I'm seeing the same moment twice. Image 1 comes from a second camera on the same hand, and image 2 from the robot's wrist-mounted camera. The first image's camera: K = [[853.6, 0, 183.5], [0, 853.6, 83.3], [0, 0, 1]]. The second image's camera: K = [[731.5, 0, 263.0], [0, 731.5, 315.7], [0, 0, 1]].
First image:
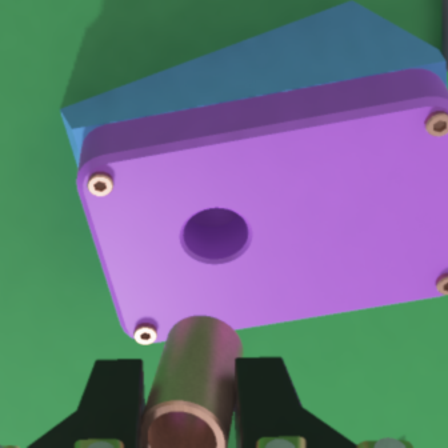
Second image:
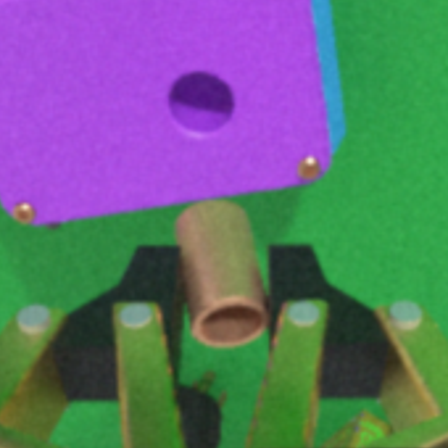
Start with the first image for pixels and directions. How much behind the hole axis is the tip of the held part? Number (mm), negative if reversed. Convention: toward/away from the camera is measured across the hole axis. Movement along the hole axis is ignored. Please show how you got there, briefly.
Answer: The first image: tip at (204, 348), hole at (216, 236)
The second image: tip at (211, 226), hole at (201, 105)
Let g be the gap along the axis, d the offset away from the first image's camera, and s the offset to the right in the first image
s ≈ -3.9 mm
In the first image it looks 19.1 mm out along the axis: 0.64 g + 0.77 d + 0.01 s = 19.1
In the second image it looks 20.9 mm out along the axis: 0.46 g - 0.86 d + 0.22 s = 20.9
Solving: g = 36.7 mm, d = -5.7 mm
Answer: -5.7

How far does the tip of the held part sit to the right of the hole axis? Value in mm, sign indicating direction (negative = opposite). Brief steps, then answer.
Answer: Tip at (204, 348), hole at (216, 236)
Gap along the axis ≈ 36.8 mm
Pushed straight in, it lands at (196, 217)
Its miss has a component of 18.4 px to the left
Scale that way ≈ 4.68 px/mm
Offset = 18.4 / 4.68 = 3.9 mm
Answer: -3.9

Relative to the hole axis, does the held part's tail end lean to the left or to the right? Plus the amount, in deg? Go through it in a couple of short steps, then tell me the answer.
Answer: Tip at (204, 348)
20 mm back along its center line: (185, 428)
If it were straight, that would be at (210, 447)
The difference has a component of 23.6 px to the left
At about 6.51 px/mm, that's 23.6 / 6.51 = 3.6 mm
Its tail end leans asin(3.6 / 20) = 10° that way, so its tip points to the right
Answer: Left, 10°

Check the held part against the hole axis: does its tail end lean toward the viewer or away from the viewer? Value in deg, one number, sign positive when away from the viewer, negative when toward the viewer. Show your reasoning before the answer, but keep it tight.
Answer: Tip at (204, 348)
20 mm back along its center line: (185, 428)
If it were straight, that would be at (210, 447)
The difference has a component of 16.6 px toward the viewer
At about 4.36 px/mm, that's 16.6 / 4.36 = 3.8 mm
Its tail end leans asin(3.8 / 20) = 11° that way, so its tip points away from the viewer
Answer: -11
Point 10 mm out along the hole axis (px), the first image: (218, 267)
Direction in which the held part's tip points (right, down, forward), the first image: [0.17, -0.32, 0.93]
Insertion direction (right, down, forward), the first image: [-0.03, -0.49, 0.87]
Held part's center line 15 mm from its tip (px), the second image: (224, 289)
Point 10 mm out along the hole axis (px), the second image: (197, 128)
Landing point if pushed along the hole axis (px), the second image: (221, 127)

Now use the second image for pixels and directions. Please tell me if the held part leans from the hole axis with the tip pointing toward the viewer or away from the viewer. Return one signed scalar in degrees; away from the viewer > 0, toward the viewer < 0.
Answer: -9

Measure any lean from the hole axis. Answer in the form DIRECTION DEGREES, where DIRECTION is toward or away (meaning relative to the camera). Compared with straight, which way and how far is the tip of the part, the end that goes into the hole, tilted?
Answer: toward 9
